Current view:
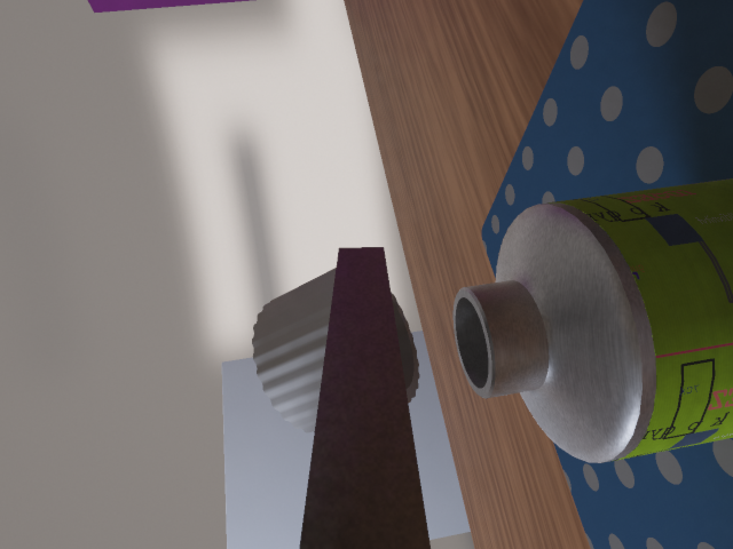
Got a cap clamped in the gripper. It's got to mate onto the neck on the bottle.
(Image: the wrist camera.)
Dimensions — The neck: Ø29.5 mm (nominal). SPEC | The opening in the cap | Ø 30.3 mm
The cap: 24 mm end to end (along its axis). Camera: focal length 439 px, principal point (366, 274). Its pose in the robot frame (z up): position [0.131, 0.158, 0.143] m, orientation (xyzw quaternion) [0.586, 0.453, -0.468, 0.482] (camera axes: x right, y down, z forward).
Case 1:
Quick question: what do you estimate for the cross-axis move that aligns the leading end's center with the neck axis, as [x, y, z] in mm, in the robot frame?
[7.3, -10.9, 0.0]

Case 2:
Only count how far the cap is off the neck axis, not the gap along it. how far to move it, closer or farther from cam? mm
farther, 11 mm

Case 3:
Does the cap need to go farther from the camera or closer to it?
Farther from the camera, by 11 mm.

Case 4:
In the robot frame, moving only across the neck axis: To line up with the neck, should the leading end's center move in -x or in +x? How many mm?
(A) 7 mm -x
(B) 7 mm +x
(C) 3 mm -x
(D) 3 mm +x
B

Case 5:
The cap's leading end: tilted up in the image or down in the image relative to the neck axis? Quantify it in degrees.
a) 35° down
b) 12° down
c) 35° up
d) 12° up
d

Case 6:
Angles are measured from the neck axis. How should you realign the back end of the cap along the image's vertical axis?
Tilt it up

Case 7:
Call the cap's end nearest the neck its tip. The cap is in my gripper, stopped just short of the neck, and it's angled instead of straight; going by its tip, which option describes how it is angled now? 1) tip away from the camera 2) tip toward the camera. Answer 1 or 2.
2

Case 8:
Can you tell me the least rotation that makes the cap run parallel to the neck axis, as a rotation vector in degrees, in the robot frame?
[-30, -14, 0]

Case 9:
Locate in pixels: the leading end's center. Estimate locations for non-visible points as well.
(382, 328)

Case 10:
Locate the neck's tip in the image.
(470, 342)

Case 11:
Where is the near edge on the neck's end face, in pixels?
(488, 341)

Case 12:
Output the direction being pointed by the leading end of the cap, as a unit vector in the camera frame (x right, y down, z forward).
[0.83, -0.40, -0.38]

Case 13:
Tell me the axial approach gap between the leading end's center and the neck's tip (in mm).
24 mm

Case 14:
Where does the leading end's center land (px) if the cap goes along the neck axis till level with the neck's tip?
(479, 313)

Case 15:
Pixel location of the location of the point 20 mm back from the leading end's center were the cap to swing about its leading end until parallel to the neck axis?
(298, 341)

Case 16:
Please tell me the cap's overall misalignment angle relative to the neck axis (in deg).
33°
